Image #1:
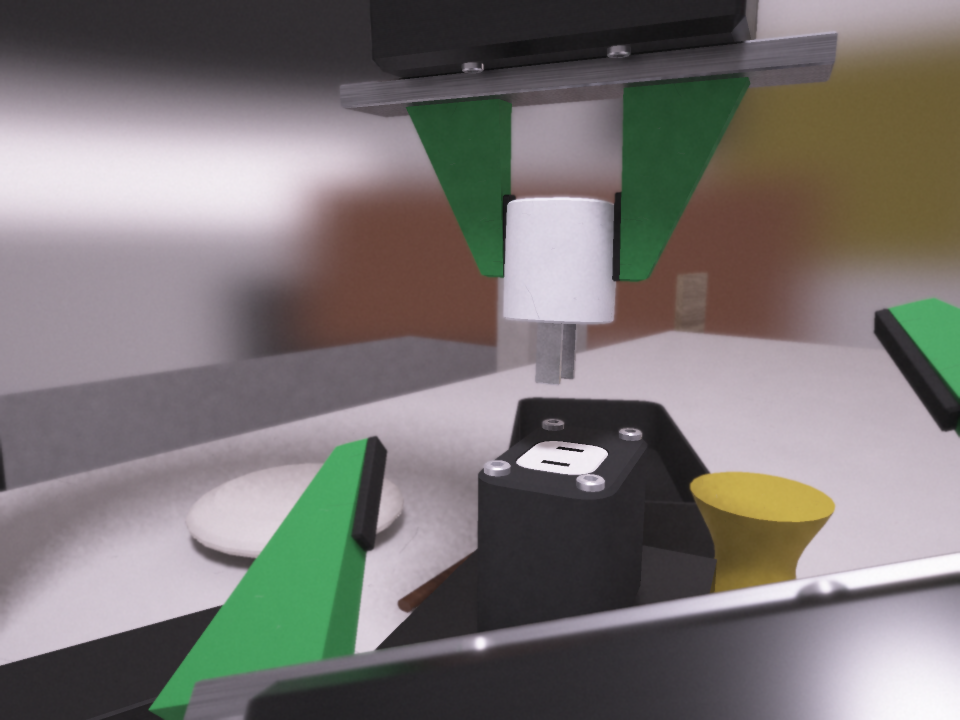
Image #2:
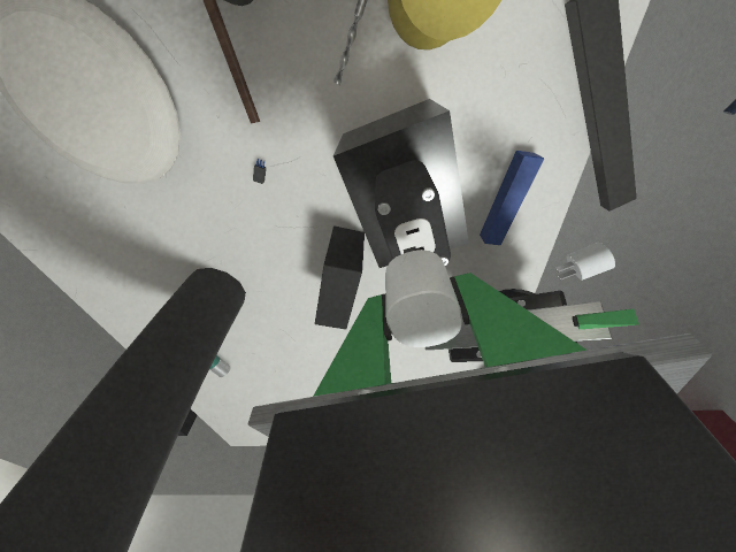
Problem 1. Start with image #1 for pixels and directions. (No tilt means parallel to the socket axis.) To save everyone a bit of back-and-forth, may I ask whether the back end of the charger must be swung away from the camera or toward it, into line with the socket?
Toward
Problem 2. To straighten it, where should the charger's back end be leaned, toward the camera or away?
It should be leaned toward the camera.
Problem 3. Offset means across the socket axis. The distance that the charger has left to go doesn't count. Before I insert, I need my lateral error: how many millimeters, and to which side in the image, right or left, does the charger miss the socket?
3 mm, left
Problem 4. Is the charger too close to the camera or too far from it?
Too far
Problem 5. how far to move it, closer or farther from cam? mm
closer, 3 mm
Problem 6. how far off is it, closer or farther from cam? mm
farther, 3 mm
